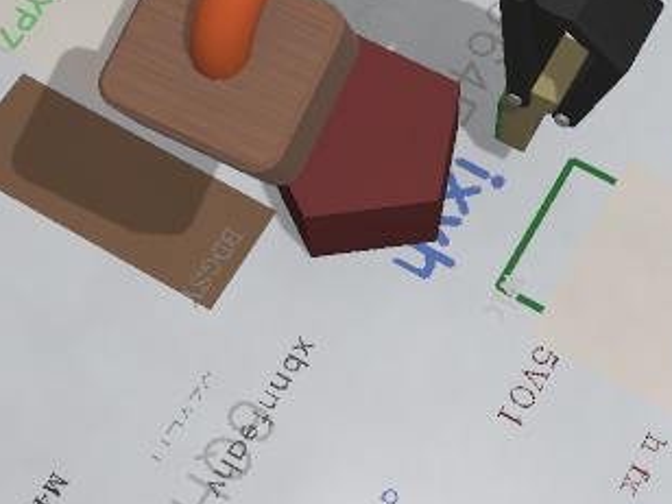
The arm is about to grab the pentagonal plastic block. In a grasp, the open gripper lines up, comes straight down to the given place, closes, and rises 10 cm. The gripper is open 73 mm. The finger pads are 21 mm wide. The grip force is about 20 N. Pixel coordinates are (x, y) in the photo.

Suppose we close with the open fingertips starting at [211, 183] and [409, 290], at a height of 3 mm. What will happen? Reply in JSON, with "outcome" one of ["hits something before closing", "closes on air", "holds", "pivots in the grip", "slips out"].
{"outcome": "slips out"}
